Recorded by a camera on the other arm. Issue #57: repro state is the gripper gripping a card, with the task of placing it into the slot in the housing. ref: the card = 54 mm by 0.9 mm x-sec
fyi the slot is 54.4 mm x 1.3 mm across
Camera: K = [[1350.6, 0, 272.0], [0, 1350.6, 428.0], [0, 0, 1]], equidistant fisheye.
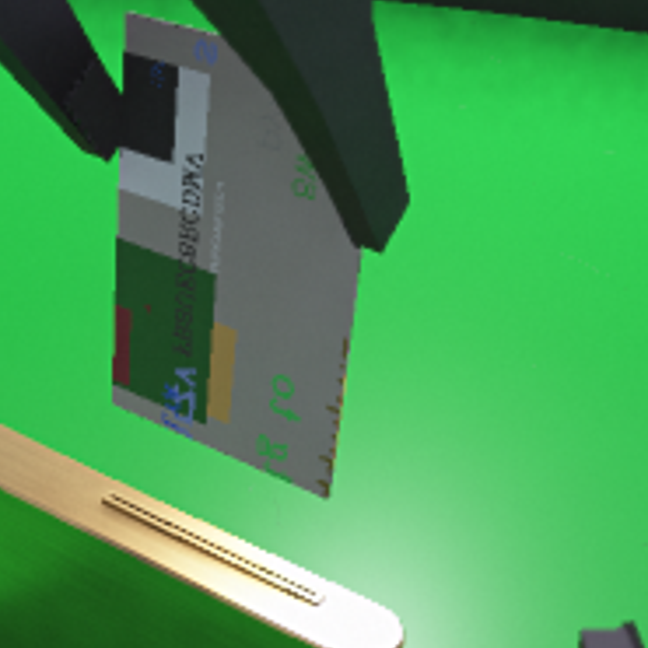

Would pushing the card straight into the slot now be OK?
Yes. It's lined up and straight, so push it straight in.
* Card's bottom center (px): (216, 449)
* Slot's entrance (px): (209, 543)
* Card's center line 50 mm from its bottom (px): (233, 227)
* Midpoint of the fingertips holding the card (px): (239, 178)
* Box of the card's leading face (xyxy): [116, 405, 324, 498]
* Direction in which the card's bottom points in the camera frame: [-0.08, 0.83, 0.55]
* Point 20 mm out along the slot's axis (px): (214, 467)
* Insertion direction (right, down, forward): [-0.08, 0.83, 0.55]
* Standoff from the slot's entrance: 24.4 mm
